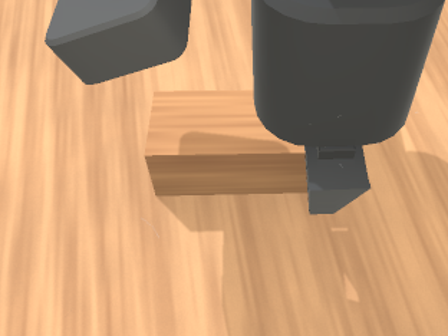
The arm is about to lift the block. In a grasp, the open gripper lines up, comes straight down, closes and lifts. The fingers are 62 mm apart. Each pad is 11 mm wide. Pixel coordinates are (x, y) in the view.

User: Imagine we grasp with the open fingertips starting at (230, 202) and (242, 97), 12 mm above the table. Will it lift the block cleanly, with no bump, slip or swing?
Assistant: Yes.
